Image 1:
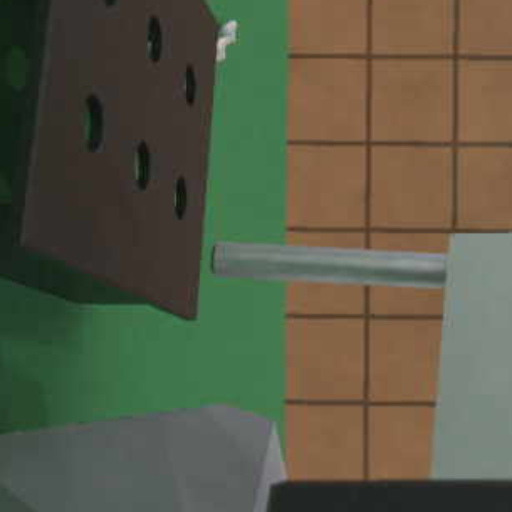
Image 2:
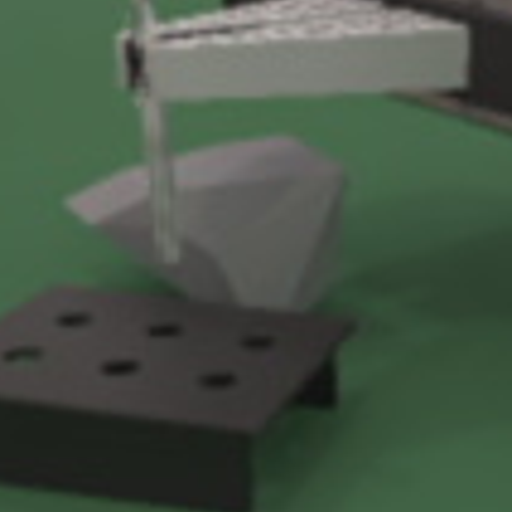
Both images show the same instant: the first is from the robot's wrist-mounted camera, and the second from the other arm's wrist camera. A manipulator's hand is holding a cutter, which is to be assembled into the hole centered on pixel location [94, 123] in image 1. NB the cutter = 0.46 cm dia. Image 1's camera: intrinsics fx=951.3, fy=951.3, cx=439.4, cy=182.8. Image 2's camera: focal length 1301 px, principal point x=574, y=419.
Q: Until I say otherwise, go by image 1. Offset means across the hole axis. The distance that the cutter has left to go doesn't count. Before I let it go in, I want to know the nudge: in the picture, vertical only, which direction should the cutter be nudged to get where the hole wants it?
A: Up

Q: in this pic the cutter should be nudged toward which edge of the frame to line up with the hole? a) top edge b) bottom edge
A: a

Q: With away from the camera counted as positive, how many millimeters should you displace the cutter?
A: -17.9 mm

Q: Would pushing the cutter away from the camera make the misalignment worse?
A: Yes

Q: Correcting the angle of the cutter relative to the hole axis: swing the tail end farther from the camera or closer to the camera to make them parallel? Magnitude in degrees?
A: Closer, 3 degrees

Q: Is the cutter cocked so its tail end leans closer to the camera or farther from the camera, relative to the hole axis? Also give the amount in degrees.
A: Farther, 3 degrees

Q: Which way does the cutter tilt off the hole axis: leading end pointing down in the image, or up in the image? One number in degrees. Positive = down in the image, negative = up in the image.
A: -3

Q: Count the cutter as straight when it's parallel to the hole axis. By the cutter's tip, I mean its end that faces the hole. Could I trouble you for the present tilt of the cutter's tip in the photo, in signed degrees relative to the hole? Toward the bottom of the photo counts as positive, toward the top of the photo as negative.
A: -3°

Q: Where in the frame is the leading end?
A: x=213, y=258

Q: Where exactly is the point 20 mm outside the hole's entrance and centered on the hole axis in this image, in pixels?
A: x=271, y=124

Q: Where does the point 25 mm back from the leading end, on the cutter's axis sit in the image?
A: x=404, y=269

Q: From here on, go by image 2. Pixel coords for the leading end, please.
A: x=171, y=261

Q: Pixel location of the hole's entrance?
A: x=257, y=341

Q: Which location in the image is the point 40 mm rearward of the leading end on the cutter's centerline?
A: x=144, y=42

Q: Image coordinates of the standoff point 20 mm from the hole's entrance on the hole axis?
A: x=252, y=235

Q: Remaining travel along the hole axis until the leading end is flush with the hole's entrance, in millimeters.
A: 9.1 mm

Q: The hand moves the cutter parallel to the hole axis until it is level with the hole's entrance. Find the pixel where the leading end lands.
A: x=174, y=306

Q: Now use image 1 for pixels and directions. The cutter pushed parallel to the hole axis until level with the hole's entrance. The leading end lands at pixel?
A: x=144, y=258

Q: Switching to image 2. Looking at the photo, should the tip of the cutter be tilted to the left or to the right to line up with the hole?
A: To the left.
